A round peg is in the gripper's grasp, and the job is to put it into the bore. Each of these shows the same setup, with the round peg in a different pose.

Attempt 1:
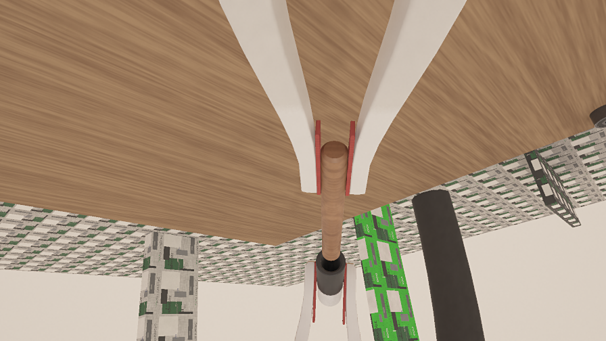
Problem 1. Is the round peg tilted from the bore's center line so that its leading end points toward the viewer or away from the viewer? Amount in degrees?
0.0°
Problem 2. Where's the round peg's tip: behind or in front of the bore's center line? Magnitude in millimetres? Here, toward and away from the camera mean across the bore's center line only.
0.0 mm
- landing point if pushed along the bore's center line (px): [330, 261]

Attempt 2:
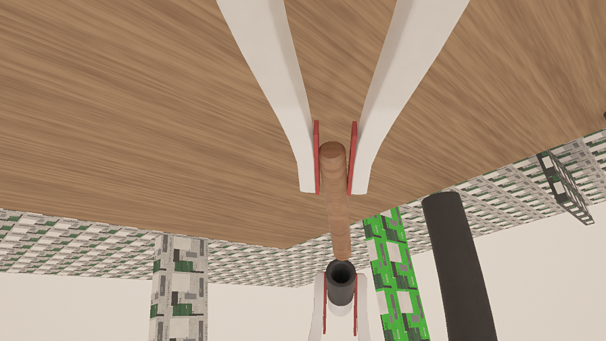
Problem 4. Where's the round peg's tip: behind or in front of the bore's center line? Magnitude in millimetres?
5.6 mm behind
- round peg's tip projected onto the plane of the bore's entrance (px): [342, 261]

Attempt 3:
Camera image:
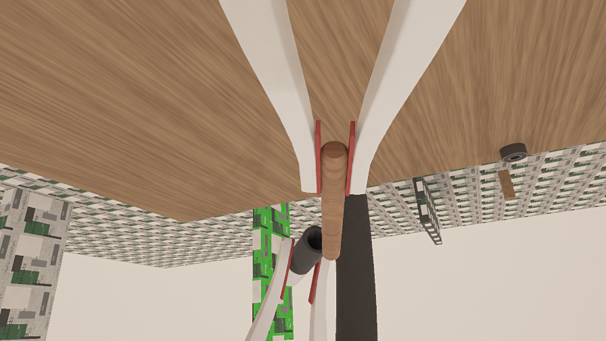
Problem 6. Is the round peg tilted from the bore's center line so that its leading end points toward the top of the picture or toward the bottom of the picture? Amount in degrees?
1.4° down
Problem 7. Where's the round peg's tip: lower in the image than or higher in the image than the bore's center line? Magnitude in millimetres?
7.5 mm lower
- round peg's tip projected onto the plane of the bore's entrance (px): [328, 255]

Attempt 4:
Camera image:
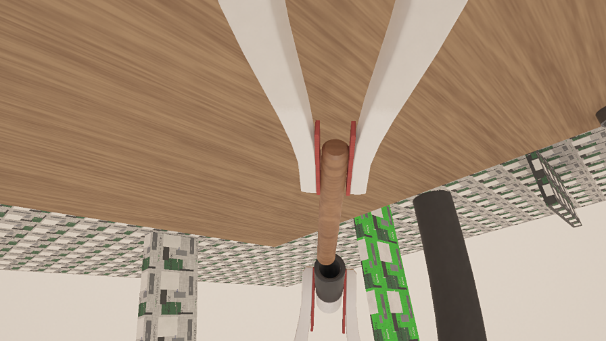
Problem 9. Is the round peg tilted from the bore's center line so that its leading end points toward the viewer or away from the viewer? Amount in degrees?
2.4° toward
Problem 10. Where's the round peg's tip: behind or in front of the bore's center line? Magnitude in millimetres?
3.8 mm behind
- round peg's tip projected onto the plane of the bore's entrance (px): [325, 259]

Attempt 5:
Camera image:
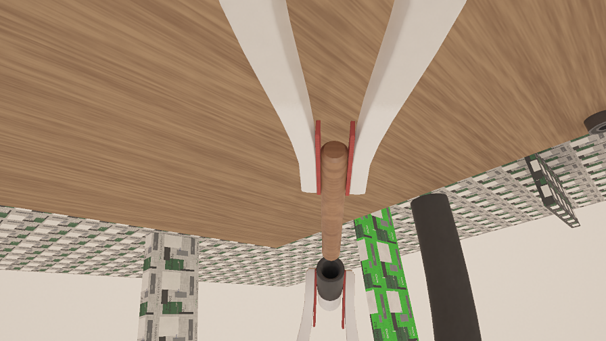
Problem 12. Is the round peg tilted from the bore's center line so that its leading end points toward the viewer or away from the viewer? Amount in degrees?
0.0°
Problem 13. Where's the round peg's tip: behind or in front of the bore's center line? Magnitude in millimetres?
0.1 mm in front
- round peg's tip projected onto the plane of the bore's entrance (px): [330, 269]

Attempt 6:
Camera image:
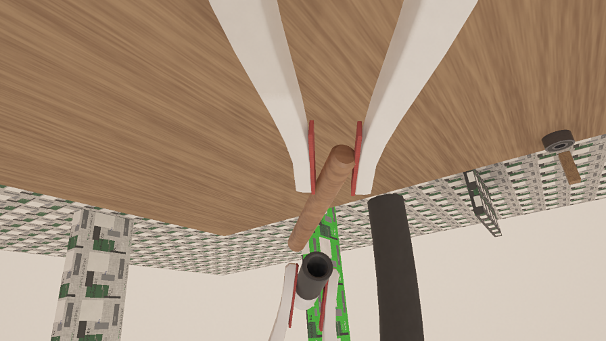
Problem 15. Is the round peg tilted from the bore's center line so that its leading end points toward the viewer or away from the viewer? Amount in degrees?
1.1° away
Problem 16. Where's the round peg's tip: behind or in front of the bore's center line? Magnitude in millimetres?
5.4 mm behind
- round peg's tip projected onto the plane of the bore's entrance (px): [295, 245]

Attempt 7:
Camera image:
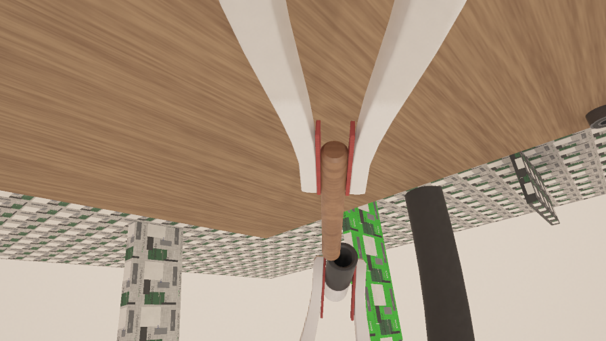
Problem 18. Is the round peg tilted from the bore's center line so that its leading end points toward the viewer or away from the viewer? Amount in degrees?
0.4° toward
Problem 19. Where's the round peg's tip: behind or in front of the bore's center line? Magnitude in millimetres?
1.5 mm in front
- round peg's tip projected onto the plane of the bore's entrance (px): [330, 256]

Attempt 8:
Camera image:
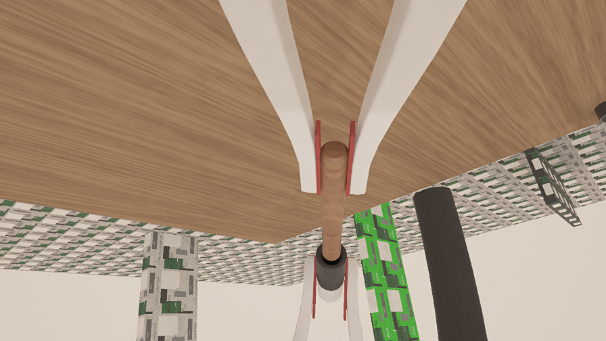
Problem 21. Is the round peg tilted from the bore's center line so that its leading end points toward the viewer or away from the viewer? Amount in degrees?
0.0°
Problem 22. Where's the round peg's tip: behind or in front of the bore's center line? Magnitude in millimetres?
0.0 mm
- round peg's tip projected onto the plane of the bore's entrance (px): [331, 254]
